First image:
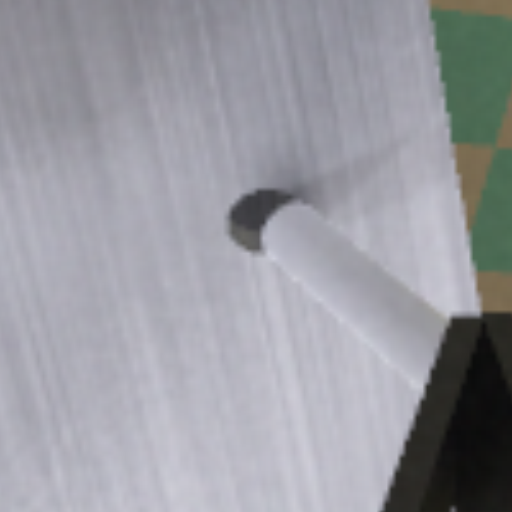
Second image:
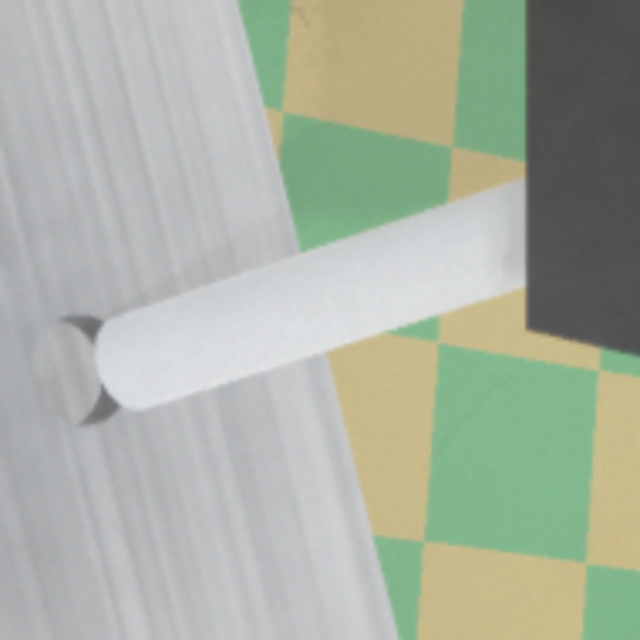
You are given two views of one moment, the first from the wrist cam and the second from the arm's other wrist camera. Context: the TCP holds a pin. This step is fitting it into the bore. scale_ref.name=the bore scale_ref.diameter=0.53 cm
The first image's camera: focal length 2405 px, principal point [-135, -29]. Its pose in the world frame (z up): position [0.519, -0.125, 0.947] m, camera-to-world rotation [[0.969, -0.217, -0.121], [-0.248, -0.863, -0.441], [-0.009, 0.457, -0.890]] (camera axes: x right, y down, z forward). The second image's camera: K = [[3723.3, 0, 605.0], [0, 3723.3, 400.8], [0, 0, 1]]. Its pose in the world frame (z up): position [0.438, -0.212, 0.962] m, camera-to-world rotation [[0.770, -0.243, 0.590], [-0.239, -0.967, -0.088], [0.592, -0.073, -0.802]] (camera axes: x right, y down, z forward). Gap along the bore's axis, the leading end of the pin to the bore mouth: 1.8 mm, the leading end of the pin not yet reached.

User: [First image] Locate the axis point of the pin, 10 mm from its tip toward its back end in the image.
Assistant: [361, 292]
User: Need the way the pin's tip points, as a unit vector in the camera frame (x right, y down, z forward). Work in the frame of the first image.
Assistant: [-0.29, -0.28, 0.91]
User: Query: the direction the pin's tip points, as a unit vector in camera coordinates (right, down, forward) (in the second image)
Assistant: [-0.79, 0.23, 0.57]
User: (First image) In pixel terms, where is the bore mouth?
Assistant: [265, 221]
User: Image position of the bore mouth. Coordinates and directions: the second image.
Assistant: [81, 370]
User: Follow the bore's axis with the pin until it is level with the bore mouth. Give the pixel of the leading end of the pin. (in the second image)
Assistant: [111, 366]
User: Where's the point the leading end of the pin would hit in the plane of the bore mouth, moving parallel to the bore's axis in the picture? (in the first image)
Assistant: [288, 219]
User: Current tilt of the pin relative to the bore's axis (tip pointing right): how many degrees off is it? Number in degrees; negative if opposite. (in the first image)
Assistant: -19
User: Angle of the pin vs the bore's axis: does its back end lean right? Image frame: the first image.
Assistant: Yes
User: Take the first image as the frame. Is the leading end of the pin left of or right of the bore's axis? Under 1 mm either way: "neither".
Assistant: Right
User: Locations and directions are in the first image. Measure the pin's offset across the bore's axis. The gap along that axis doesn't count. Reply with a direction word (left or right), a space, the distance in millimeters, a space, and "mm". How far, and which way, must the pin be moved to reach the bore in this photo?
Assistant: left 2 mm
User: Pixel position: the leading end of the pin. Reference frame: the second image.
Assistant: [129, 363]
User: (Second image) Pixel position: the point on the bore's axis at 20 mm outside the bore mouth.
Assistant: [307, 332]
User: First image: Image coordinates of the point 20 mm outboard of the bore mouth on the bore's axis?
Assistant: [310, 400]
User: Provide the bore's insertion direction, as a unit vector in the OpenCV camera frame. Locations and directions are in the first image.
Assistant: [0.01, -0.46, 0.89]
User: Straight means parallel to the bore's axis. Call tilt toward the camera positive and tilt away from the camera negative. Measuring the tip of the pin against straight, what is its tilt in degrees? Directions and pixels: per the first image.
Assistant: -4°
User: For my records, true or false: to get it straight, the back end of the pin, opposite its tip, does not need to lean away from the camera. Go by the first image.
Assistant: False
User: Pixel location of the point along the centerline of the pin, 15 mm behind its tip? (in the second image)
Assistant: [371, 283]
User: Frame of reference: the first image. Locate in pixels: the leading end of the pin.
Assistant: [291, 233]
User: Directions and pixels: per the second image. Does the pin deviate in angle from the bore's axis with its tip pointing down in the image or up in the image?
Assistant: Down
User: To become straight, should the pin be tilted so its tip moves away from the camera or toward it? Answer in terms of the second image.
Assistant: It should be tilted so its tip moves away from the camera.
